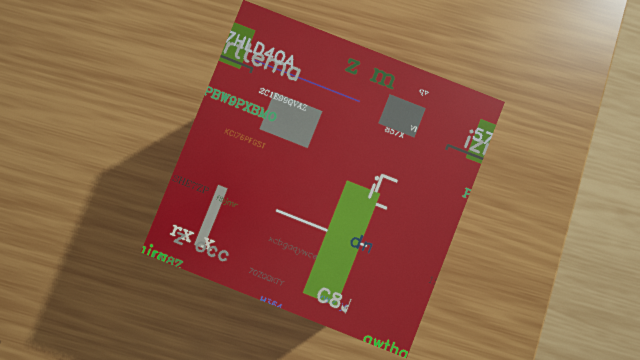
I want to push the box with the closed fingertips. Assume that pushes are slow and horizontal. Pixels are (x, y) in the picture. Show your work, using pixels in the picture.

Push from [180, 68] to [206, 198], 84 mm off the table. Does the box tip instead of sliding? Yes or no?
Center of mass: [322, 180]
The push is 84 mm up, and the edge of the base is 60 mm past the center of mass.
Tipping takes table friction over about 0.7, and most tables have less.
Answer: No
